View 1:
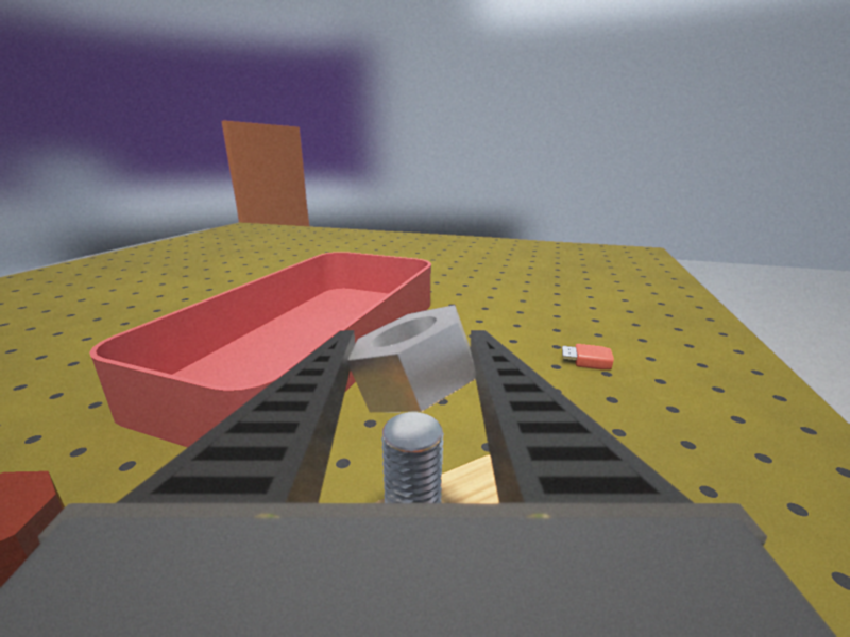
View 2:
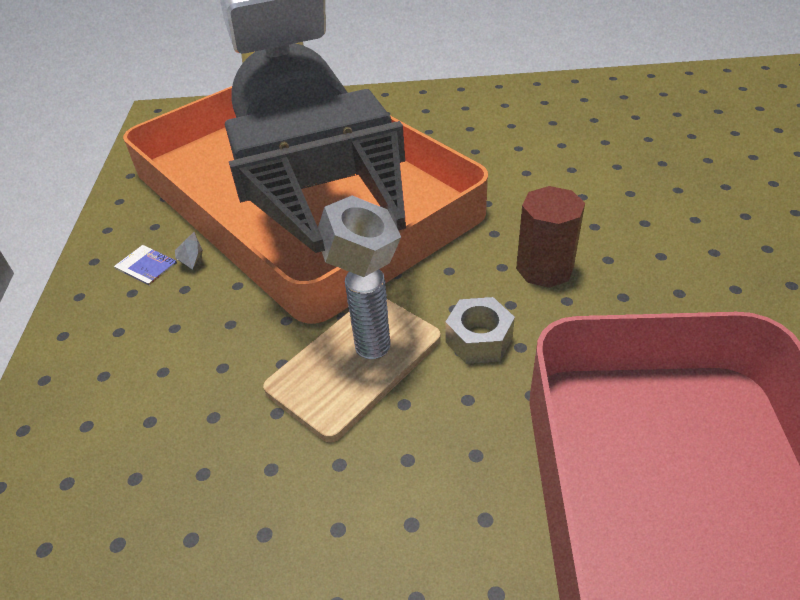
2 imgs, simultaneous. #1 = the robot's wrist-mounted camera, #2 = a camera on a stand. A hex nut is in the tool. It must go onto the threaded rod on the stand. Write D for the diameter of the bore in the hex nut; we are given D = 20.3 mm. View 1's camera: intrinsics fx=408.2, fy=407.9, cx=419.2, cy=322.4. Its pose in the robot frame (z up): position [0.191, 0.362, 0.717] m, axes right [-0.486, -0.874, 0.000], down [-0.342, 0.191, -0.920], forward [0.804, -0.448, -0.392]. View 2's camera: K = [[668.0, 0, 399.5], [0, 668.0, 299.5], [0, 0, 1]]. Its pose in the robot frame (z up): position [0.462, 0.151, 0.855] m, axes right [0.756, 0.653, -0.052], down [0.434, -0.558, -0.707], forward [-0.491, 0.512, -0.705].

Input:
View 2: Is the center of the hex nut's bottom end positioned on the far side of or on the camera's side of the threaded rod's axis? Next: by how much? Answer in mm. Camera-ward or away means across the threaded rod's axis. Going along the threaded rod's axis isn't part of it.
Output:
Far side, 1 mm
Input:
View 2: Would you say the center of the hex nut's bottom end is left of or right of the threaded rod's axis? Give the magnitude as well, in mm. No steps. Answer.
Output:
Left, 4 mm
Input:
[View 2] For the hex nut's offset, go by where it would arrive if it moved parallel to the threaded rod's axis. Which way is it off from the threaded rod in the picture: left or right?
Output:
Left
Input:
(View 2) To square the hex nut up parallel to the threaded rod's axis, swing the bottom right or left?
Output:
Right
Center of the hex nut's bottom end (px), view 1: [423, 382]
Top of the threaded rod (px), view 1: [412, 429]
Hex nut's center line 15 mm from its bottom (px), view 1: [406, 337]
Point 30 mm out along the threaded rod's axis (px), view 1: [411, 344]
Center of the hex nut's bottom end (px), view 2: [352, 249]
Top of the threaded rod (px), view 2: [364, 277]
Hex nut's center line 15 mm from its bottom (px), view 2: [361, 225]
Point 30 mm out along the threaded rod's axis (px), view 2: [358, 229]
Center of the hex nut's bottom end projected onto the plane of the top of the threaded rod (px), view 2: [356, 277]
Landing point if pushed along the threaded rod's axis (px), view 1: [423, 432]
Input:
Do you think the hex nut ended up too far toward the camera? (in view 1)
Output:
Yes
